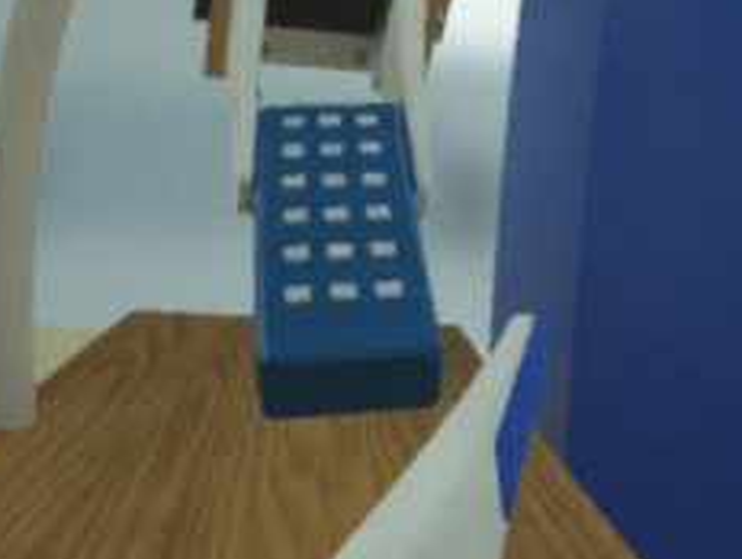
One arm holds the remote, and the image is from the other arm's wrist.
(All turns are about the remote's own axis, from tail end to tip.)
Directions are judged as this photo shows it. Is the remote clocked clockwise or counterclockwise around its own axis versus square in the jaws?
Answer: Counterclockwise

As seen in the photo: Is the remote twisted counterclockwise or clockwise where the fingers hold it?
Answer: Counterclockwise

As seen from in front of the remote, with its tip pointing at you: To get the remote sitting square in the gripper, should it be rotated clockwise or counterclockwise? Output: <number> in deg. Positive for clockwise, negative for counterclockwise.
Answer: 7
